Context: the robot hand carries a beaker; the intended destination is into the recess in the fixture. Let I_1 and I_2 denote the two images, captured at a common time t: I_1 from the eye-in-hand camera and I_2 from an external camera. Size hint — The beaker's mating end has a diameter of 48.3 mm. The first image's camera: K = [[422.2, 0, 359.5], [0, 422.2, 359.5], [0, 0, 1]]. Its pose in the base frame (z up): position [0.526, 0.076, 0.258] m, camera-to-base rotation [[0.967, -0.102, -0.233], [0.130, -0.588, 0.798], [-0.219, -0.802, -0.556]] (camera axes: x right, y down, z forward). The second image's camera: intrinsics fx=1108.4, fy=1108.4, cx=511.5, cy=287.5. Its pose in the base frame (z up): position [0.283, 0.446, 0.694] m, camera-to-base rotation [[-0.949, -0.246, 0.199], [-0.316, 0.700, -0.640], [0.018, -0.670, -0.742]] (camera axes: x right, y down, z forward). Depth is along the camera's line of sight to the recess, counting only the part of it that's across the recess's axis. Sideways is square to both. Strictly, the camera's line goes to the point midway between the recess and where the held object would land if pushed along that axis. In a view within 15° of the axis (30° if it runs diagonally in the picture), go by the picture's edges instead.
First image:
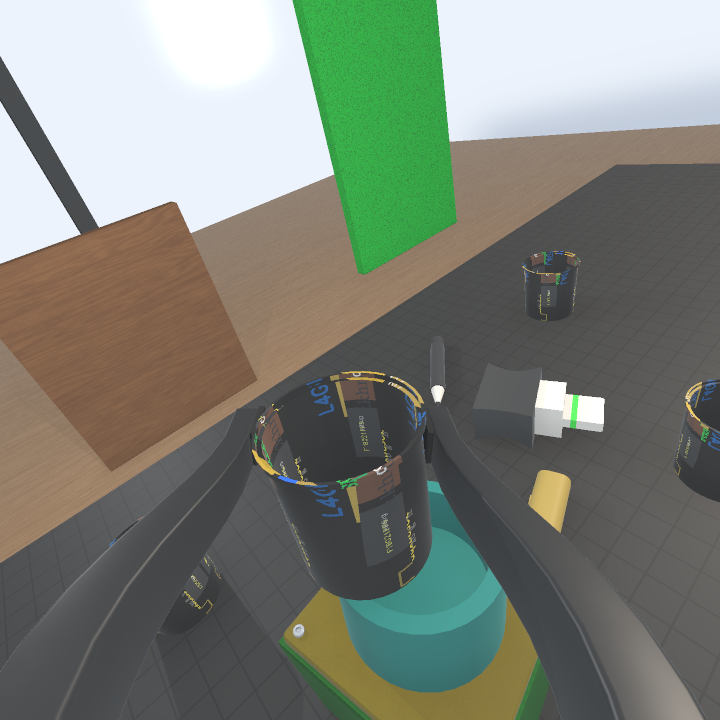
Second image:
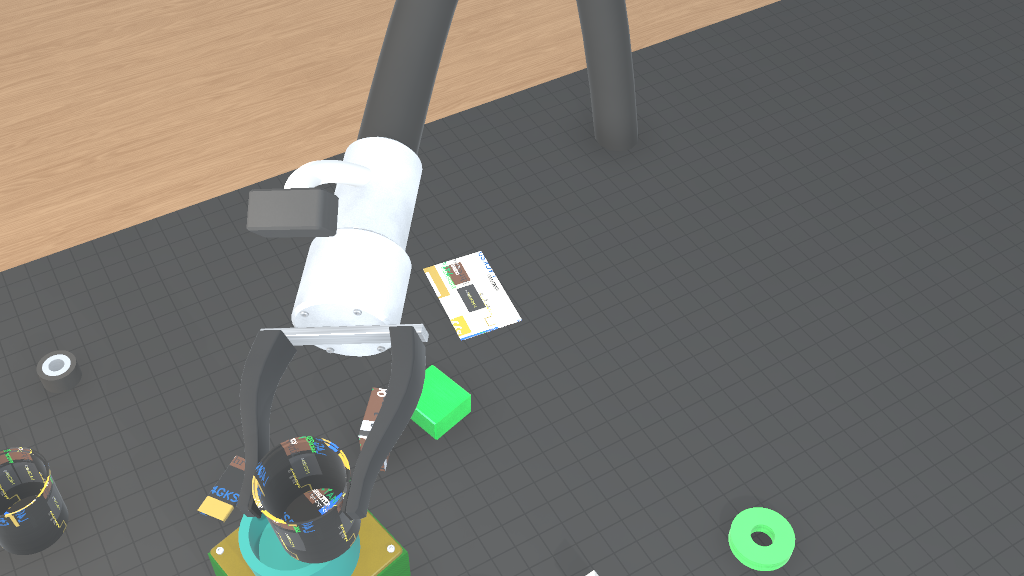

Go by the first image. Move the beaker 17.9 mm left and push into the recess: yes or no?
No. That move goes the wrong way. Tilt the beaker's rear end 2° right, pivoting on its leading end. Move the beaker 17.9 mm right. Then push it straight in.
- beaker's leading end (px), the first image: [367, 535]
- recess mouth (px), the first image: [416, 543]
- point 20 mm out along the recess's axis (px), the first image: [412, 506]
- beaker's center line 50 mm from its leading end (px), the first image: [341, 432]
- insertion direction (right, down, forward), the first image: [0.13, 0.87, 0.47]
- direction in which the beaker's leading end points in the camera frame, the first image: [0.17, 0.85, 0.49]
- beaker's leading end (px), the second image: [319, 524]
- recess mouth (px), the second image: [293, 527]
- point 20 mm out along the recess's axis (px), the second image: [285, 512]
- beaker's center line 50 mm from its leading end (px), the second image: [303, 484]
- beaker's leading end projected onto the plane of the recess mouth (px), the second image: [322, 530]
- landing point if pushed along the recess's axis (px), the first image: [369, 549]
